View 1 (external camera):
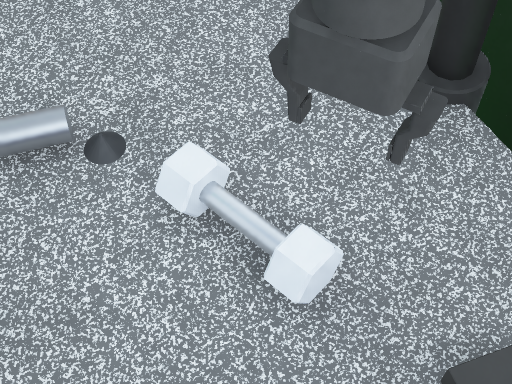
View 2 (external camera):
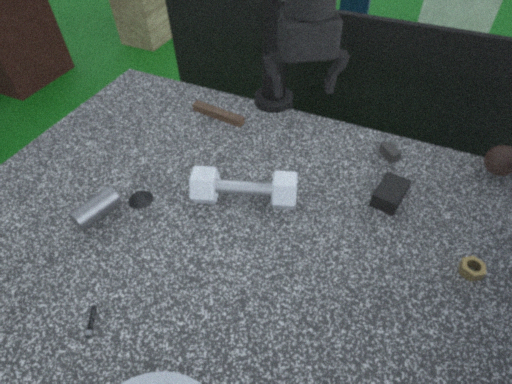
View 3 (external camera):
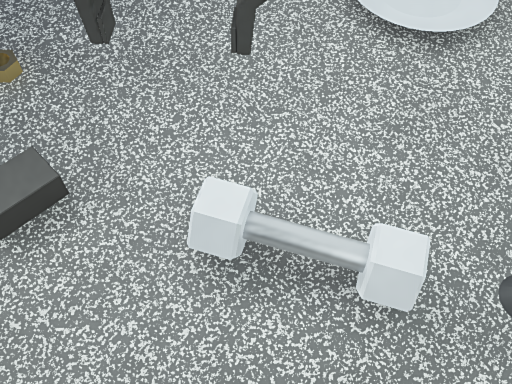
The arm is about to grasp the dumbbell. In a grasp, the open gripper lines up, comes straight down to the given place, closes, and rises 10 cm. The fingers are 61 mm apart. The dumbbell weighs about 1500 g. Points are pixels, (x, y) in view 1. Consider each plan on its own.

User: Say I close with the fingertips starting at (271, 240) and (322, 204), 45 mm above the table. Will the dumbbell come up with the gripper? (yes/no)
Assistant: no

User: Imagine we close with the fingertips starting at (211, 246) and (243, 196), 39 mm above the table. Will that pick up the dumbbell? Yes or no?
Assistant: No
